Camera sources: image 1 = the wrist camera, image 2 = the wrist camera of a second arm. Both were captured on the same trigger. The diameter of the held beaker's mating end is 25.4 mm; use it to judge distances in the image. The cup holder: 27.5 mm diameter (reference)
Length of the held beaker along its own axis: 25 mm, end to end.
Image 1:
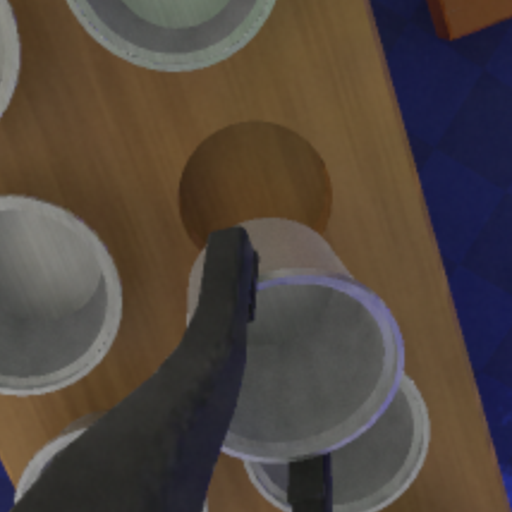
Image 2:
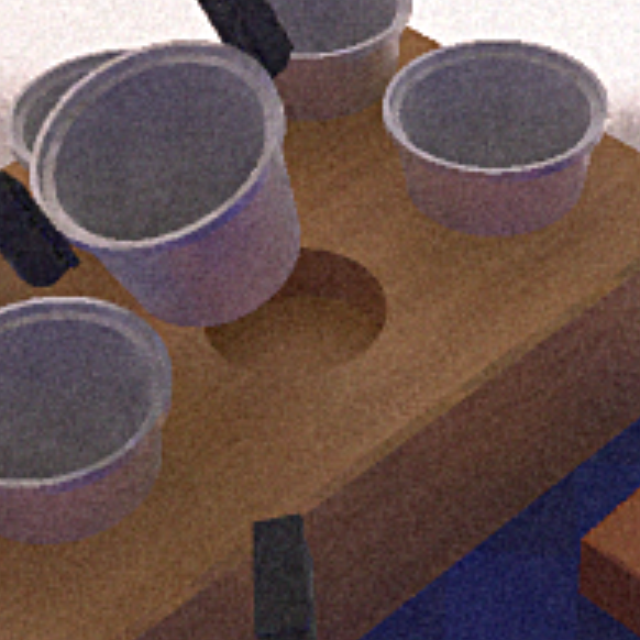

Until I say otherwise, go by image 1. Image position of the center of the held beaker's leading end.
[264, 285]

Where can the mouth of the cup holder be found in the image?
[255, 199]

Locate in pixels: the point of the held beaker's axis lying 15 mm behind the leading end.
[280, 336]

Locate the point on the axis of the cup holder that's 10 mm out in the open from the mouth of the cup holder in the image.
[258, 211]

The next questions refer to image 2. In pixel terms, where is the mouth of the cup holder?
[293, 309]

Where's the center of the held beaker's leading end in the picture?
[213, 250]

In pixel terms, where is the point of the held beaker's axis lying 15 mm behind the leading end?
[178, 186]

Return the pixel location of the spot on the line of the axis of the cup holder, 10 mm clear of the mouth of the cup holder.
[288, 259]

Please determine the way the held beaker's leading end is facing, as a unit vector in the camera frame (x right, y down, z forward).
[0.31, 0.59, 0.75]

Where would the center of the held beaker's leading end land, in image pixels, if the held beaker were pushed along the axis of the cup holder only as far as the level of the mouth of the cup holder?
[225, 336]

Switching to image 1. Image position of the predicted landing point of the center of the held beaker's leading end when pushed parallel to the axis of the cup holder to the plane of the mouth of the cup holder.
[259, 259]

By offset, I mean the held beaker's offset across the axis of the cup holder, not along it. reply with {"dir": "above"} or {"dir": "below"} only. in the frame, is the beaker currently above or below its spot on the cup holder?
{"dir": "below"}

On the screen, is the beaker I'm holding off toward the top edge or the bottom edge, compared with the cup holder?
bottom

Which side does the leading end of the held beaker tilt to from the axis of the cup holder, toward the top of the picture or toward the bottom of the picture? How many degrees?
16° up

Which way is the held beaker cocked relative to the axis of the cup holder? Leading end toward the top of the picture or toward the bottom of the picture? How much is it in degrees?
16° up

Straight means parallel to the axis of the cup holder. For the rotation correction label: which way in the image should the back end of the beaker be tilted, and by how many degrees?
Left, 6°

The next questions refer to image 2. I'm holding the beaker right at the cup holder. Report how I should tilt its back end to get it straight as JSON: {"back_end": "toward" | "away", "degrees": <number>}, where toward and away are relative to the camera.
{"back_end": "away", "degrees": 11}

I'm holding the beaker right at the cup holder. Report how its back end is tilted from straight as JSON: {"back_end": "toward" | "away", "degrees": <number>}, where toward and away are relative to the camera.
{"back_end": "toward", "degrees": 11}
